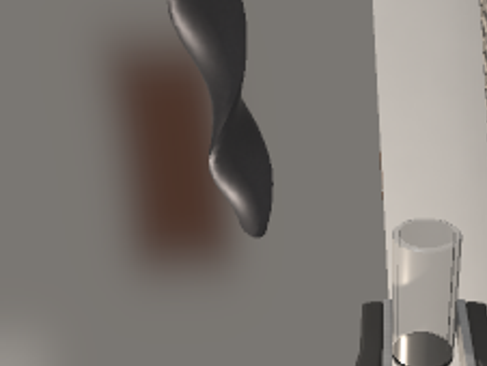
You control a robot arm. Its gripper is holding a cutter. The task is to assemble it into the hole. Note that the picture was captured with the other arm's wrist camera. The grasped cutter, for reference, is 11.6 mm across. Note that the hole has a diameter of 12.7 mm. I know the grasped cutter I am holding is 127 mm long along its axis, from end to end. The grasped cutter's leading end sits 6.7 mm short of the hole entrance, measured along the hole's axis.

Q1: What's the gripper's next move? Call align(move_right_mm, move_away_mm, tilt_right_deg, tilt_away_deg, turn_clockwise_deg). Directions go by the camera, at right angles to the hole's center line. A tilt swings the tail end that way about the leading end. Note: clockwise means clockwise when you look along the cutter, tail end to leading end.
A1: align(37.0, 4.0, 2, 11, 0)
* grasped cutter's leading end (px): (252, 221)
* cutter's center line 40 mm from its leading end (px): (210, 26)
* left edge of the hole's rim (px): (398, 234)
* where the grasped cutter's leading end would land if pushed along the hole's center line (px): (256, 249)
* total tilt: 11 deg
